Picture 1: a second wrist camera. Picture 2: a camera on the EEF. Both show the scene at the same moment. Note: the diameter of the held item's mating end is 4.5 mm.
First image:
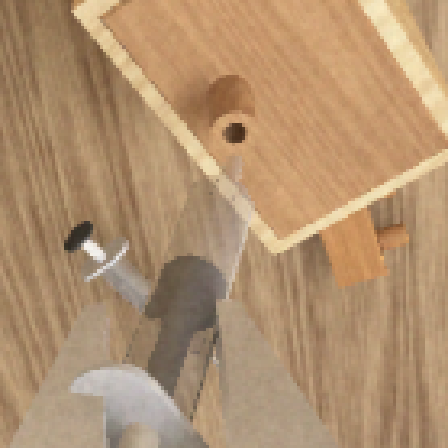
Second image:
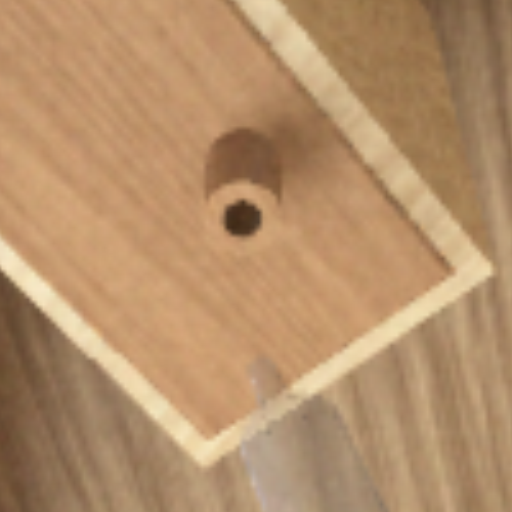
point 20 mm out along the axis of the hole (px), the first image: (240, 181)
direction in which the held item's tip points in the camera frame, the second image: [-0.25, -0.59, 0.77]
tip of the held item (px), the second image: (261, 368)
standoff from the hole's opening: 25.5 mm
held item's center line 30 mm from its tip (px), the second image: (323, 506)
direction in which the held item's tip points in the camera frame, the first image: [0.28, -0.56, 0.78]

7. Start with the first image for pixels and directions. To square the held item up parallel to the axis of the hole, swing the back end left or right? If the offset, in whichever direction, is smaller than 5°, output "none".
right
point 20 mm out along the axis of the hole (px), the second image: (241, 289)
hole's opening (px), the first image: (235, 133)
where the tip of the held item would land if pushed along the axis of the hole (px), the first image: (227, 100)
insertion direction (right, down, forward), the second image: [-0.02, -0.59, 0.80]
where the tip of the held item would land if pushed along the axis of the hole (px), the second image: (261, 272)

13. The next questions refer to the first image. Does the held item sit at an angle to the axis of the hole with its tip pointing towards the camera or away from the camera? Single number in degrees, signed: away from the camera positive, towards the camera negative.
3

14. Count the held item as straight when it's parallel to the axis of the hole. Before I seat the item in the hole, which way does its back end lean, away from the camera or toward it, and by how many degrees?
Toward the camera, by 3 degrees.
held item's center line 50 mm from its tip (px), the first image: (182, 316)
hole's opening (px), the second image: (242, 219)

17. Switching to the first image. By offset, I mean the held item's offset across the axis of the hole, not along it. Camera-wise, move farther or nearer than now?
Farther
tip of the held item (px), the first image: (234, 162)
